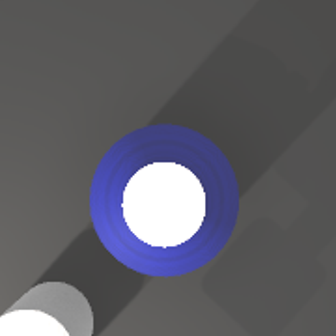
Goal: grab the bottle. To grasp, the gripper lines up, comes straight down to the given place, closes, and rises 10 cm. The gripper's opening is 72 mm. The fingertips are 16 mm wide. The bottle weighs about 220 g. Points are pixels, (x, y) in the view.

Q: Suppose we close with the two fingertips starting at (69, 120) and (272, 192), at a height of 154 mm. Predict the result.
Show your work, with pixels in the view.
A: Way in: clear.
Between the pads: nothing. They close 5 mm short of it.
Answer: The fingers miss it, and close on air.
